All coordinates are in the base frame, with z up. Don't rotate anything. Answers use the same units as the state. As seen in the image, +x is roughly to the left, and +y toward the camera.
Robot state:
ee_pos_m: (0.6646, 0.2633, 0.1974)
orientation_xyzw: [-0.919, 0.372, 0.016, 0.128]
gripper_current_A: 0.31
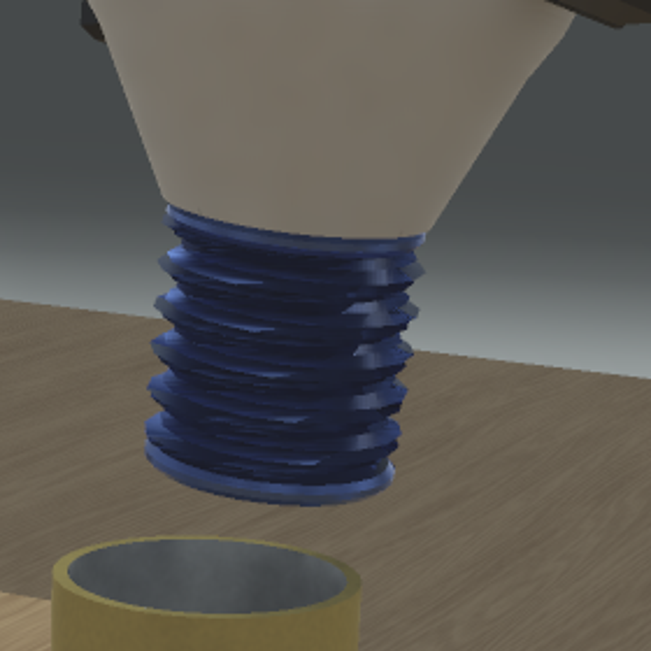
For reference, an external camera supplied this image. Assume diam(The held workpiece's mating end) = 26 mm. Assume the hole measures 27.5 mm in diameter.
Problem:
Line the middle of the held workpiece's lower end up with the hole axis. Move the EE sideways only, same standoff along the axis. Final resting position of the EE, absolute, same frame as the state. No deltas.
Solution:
(0.6700, 0.2694, 0.1974)
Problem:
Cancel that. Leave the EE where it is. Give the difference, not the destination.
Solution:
(0.0000, 0.0000, 0.0000)
